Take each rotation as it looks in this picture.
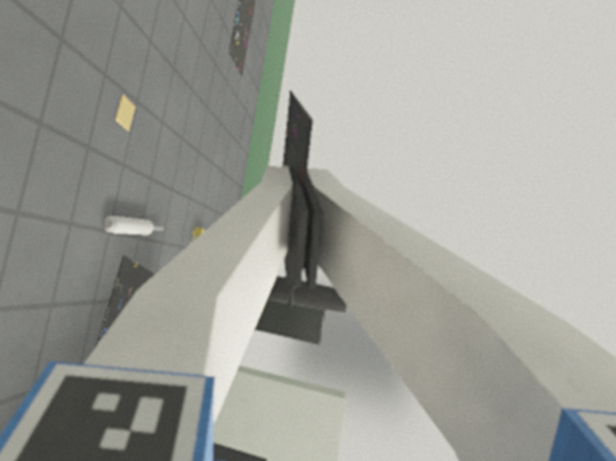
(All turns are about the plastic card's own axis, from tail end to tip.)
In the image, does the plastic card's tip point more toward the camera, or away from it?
away
